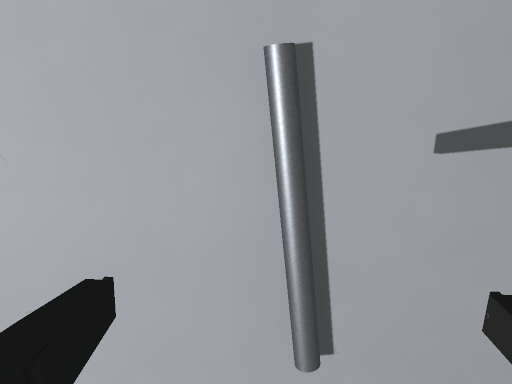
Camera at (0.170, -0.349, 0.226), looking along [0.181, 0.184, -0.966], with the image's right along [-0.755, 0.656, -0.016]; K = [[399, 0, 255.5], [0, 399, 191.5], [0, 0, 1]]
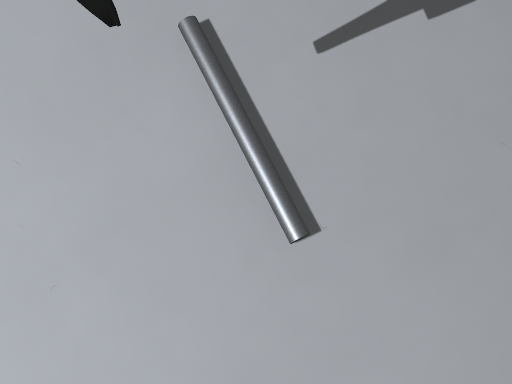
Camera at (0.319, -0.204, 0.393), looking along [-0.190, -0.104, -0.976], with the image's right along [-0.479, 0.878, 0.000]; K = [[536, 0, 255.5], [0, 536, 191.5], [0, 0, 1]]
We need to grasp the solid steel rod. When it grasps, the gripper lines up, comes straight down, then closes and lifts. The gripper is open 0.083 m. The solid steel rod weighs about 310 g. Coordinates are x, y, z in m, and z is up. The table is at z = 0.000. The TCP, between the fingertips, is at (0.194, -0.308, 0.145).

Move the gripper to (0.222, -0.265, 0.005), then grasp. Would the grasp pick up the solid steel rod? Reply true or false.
true

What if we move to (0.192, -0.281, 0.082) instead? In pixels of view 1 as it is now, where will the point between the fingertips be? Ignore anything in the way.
(333, 261)
